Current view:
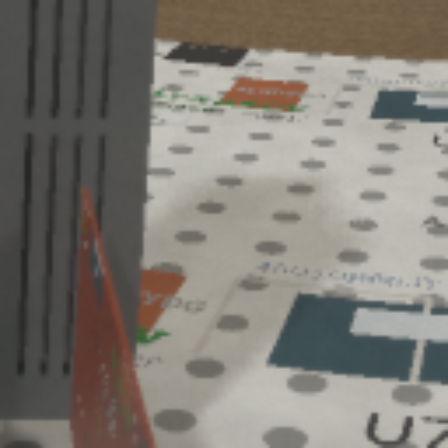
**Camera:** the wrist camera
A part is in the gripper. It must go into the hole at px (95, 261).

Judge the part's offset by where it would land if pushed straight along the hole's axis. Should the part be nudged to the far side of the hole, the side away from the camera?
No

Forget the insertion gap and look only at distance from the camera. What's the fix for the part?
Move it toward the camera.

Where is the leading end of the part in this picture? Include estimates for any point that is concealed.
(78, 313)

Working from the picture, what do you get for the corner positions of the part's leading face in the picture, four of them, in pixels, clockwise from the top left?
(82, 194), (87, 194), (75, 419), (70, 419)

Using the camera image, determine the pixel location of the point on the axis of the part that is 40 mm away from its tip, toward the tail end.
(101, 431)

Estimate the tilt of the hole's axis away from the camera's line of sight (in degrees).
28°

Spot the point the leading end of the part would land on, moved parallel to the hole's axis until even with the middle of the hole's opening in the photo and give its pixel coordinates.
(75, 295)

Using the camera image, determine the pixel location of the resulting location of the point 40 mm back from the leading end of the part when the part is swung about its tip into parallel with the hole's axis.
(101, 431)
